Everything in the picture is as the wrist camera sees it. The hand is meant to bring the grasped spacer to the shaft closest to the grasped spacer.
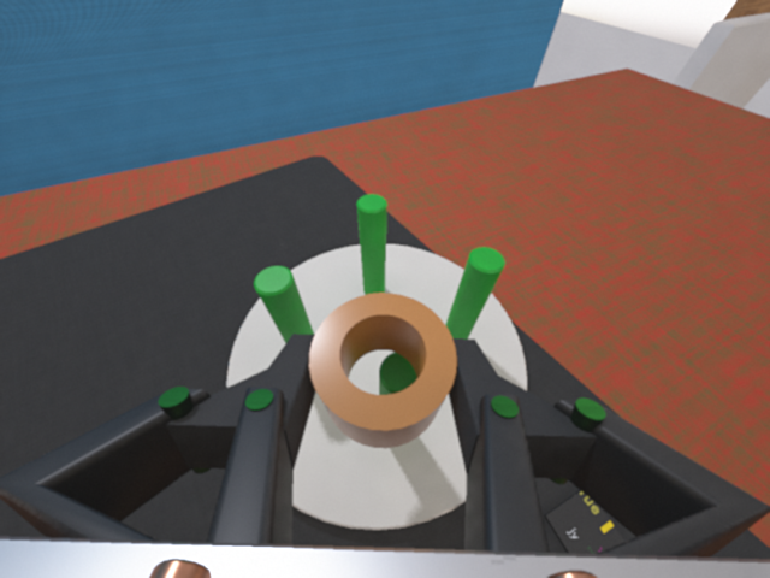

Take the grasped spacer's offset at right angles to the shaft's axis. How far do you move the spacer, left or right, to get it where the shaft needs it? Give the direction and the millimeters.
5.3 mm right
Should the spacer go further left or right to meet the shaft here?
right
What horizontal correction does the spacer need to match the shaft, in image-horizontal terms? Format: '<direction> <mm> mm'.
right 5.3 mm
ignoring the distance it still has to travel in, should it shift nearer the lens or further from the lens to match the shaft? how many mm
further from the lens, 5.0 mm
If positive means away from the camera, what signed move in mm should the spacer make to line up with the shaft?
+5.0 mm
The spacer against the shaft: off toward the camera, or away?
toward the camera
